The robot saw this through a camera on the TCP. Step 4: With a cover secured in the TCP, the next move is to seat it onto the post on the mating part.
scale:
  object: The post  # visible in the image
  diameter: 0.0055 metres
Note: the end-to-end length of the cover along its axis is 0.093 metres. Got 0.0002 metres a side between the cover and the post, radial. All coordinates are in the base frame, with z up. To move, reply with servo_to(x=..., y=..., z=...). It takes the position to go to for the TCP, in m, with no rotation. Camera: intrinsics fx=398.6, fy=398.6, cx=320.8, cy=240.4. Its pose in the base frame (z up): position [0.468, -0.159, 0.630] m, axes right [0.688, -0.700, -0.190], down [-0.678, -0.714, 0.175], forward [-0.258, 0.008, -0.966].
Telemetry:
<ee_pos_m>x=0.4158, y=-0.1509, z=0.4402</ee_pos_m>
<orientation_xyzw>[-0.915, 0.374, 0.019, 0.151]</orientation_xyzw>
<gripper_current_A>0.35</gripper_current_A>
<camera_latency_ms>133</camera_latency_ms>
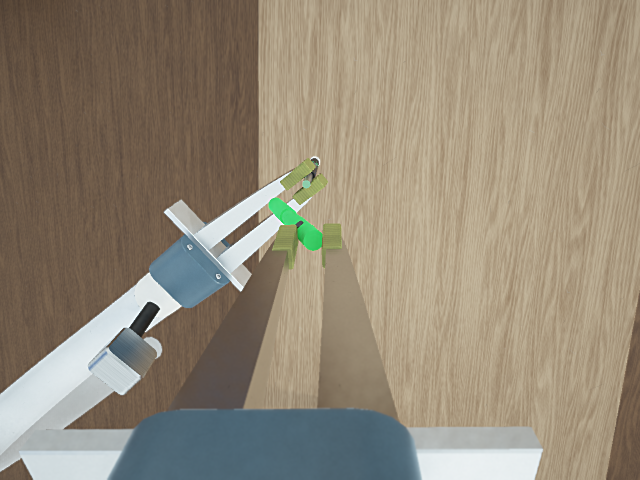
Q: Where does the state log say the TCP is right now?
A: x=0.4158, y=-0.1509, z=0.4402
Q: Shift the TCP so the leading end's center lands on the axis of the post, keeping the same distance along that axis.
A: servo_to(x=0.4404, y=-0.1564, z=0.4390)
